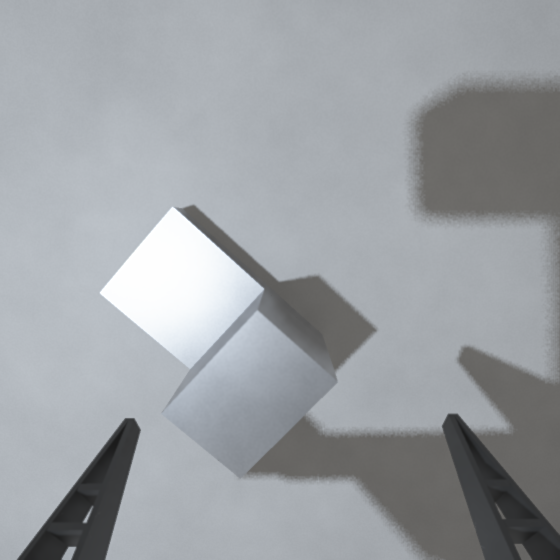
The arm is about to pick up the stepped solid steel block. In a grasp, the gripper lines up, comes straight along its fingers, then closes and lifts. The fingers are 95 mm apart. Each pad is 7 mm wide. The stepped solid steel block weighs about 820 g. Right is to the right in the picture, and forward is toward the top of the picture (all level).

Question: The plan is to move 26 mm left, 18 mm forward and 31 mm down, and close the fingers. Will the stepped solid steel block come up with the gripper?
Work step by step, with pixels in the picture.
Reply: Open fingertips: [100, 336] and [344, 331]
Their height above the table: 21 mm
Way in: clear.
The fingers overlap it by 33 mm from their tips.
Width at the pads: 56 mm
Once gripped, the pads press on it head-on.
Weight: about 820 g
Center of mass: [234, 344]
The pads can hold that.
Answer: Yes

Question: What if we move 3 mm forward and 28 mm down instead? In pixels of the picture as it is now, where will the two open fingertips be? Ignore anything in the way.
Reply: [167, 377] and [412, 373]

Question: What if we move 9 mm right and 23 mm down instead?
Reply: [187, 390] and [442, 386]
